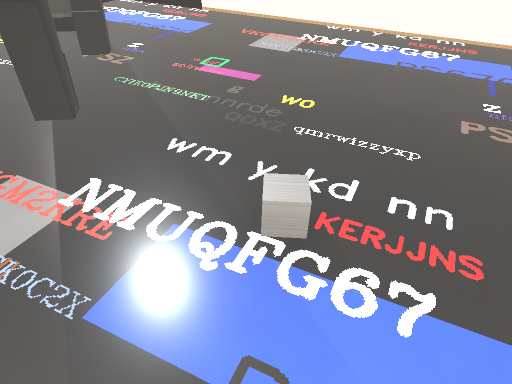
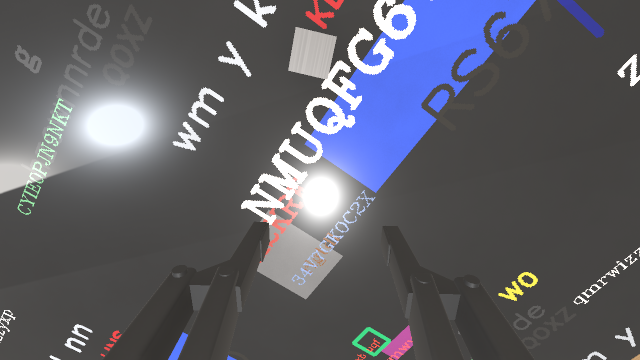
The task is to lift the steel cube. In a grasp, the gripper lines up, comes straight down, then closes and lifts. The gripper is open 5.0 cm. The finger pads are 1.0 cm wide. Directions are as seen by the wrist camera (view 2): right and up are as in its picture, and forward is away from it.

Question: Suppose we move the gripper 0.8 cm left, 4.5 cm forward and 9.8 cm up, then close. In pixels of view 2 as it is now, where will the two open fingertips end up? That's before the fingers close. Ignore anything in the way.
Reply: [268, 55] and [352, 56]

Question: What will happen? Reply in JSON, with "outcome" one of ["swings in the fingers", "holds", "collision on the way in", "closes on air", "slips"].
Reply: {"outcome": "holds"}
